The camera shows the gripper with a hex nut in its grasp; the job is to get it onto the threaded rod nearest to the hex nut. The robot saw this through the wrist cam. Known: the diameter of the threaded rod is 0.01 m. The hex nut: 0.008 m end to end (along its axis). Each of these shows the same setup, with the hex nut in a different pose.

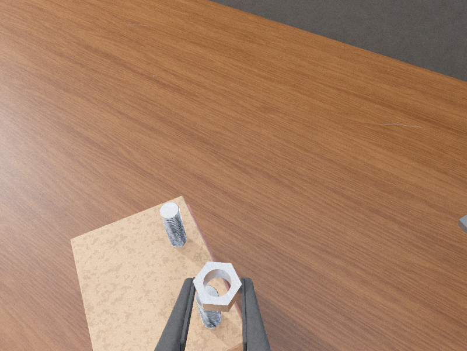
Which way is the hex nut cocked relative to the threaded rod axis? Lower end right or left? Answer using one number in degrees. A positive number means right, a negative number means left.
0
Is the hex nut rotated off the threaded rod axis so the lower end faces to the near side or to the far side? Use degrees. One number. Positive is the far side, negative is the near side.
0
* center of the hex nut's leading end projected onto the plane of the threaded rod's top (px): (219, 297)
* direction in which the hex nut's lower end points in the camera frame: [0.01, 0.62, 0.79]

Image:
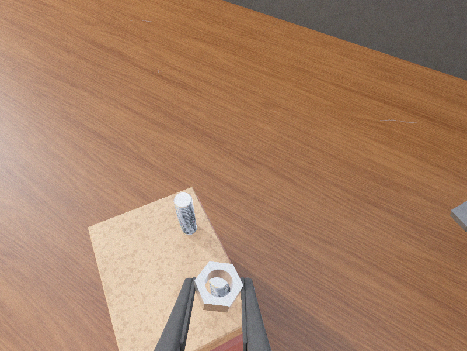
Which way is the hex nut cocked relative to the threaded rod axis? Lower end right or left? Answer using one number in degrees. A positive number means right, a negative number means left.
-7
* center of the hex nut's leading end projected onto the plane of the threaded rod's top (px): (218, 303)
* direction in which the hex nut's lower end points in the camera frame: [-0.13, 0.60, 0.79]

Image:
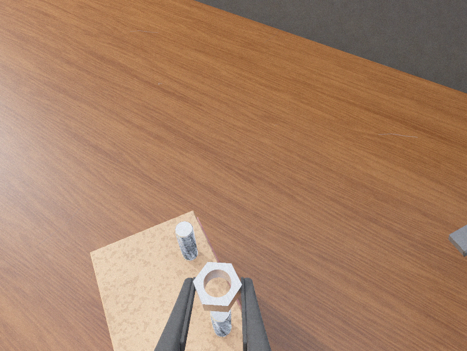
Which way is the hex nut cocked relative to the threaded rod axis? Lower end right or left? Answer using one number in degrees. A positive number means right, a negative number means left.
0
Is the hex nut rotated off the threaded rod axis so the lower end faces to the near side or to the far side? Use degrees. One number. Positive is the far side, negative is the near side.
0
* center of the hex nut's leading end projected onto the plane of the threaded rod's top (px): (220, 310)
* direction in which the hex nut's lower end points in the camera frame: [0.00, 0.60, 0.80]

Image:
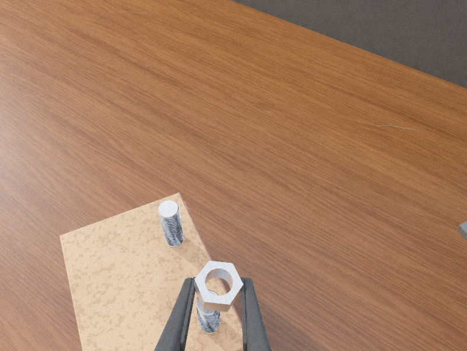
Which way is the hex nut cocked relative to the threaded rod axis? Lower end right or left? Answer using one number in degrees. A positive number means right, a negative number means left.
-4
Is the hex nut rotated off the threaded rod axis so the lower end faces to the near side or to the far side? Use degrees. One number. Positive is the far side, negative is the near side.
-3
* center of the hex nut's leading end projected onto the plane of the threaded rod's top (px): (217, 292)
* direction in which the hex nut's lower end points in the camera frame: [-0.12, 0.64, 0.76]

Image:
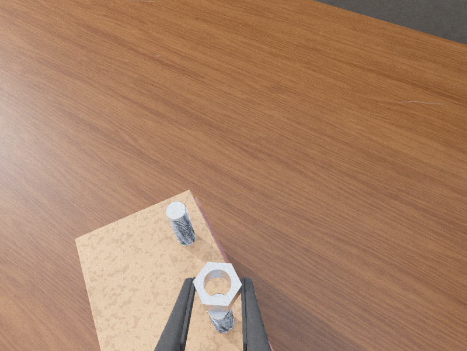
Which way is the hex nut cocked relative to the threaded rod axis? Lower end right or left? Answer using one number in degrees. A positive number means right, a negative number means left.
-2
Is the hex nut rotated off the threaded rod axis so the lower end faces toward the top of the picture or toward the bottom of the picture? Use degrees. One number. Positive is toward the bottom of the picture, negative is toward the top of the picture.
3
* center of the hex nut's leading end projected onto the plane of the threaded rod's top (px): (218, 291)
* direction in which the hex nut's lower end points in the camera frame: [0.00, 0.60, 0.80]

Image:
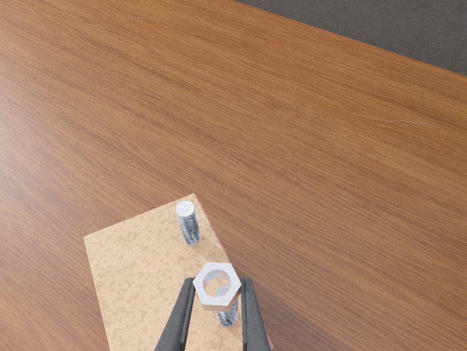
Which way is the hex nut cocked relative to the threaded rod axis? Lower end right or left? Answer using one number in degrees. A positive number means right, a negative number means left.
2
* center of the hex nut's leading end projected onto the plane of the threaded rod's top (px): (219, 296)
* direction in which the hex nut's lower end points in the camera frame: [0.04, 0.60, 0.80]

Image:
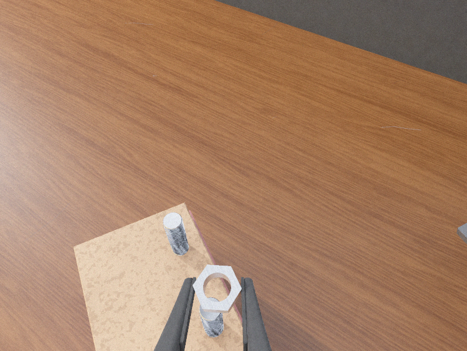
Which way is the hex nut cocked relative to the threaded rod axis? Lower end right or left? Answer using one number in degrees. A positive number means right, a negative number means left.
2
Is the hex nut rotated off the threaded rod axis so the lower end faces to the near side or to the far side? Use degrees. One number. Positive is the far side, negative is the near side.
8
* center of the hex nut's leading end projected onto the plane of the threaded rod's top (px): (219, 300)
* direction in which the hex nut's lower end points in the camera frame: [0.02, 0.48, 0.88]
